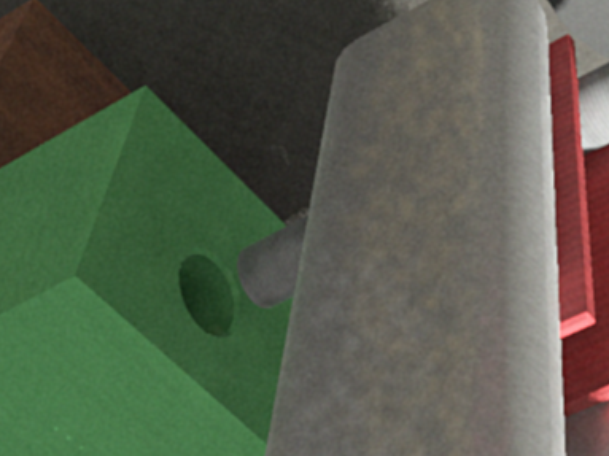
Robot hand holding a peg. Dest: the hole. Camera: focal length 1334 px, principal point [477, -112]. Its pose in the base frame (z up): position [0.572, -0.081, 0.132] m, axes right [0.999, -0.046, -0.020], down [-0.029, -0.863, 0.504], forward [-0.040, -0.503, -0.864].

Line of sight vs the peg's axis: 57°
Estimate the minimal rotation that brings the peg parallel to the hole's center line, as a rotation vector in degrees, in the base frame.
[0, 0, 0]
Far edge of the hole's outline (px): [232, 281]
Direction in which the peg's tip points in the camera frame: [-0.83, 0.48, 0.30]
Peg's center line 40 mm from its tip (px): [587, 113]
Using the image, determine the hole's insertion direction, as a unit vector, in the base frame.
[-0.85, -0.52, 0.00]
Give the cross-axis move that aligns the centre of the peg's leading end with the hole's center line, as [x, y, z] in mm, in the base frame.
[-0.3, 0.5, -0.6]
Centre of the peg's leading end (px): [258, 277]
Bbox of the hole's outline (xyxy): [182, 252, 237, 333]
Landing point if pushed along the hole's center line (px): [213, 299]
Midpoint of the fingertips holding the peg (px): [497, 111]
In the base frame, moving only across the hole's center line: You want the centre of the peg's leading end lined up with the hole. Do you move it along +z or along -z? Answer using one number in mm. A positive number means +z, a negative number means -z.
-0.6
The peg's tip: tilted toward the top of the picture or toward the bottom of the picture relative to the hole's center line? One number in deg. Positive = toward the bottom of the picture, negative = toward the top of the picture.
0
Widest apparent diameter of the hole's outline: 85 px
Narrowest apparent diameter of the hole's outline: 50 px
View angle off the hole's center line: 55°
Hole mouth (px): [210, 292]
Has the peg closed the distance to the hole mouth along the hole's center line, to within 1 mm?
No
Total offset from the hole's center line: 0.8 mm
